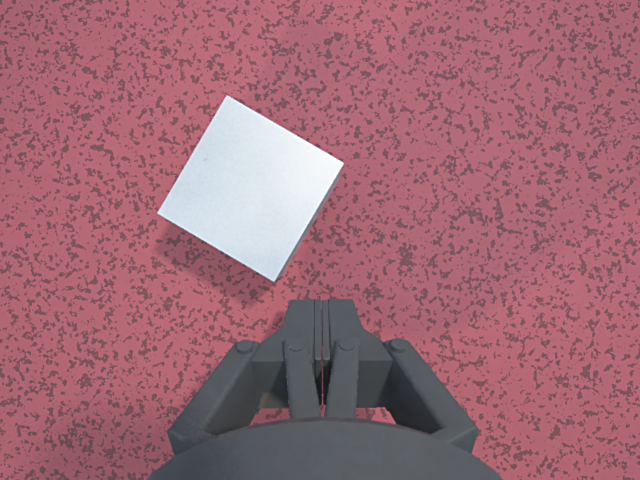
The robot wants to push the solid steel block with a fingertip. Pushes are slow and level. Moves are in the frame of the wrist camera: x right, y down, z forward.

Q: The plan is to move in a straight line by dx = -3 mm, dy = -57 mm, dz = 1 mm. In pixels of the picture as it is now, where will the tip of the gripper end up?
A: [313, 165]

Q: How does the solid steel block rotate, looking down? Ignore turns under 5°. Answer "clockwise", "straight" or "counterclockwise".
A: counterclockwise
